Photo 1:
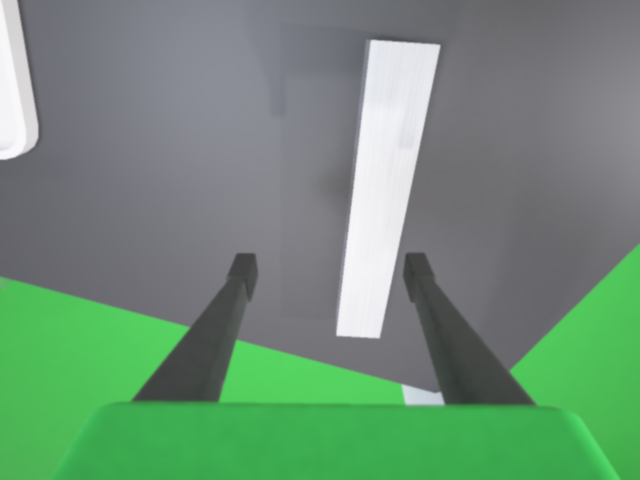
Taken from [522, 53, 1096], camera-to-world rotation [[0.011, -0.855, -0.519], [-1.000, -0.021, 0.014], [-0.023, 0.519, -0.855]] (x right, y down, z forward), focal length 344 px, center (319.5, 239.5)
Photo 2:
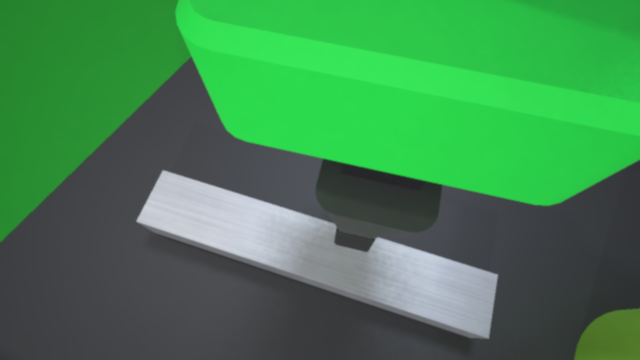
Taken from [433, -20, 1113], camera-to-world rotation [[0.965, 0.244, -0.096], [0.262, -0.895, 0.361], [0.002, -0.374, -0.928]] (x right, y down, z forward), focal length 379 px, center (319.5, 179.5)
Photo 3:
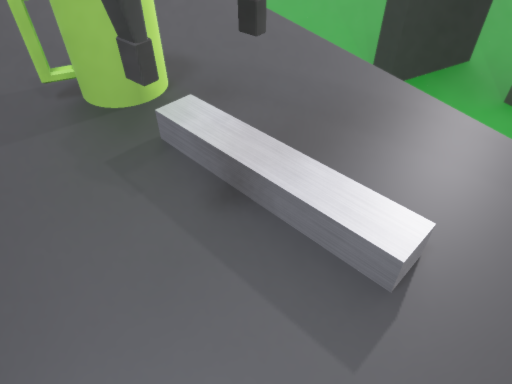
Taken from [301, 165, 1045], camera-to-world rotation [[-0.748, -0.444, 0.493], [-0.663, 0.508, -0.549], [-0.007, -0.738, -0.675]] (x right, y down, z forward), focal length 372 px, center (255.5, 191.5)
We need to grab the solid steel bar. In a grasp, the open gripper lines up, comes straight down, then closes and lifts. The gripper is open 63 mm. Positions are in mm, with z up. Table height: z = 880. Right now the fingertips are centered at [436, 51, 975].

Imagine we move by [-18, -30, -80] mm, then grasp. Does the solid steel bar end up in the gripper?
Yes

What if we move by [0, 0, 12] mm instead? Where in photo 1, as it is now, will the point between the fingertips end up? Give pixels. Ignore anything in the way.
[330, 282]

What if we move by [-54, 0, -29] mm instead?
[327, 312]

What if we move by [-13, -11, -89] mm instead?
[345, 204]

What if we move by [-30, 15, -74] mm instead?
[306, 236]

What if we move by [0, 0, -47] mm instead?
[329, 215]

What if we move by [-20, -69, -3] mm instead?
[476, 299]

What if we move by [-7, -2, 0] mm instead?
[334, 277]
